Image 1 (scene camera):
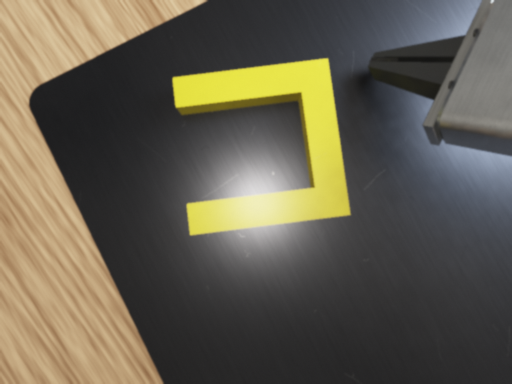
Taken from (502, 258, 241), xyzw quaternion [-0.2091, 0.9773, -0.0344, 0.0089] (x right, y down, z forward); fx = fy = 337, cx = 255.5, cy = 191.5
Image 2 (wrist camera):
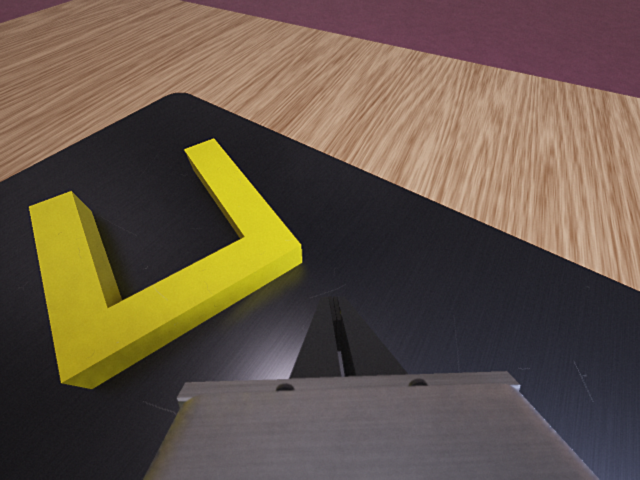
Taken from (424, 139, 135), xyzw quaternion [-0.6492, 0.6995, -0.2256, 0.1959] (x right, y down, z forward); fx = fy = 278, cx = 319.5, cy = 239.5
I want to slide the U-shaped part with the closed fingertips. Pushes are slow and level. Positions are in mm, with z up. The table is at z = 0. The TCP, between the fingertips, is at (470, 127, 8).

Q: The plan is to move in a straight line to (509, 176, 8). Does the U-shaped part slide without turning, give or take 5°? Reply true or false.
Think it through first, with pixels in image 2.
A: The push goes from (332, 310) to (235, 248).
In image 2, it goes mostly left.
The center of mass is at (173, 247).
The push's line passes above the center of mass.
Pushing left, above the center of mass, turns it counterclockwise.
Answer: false
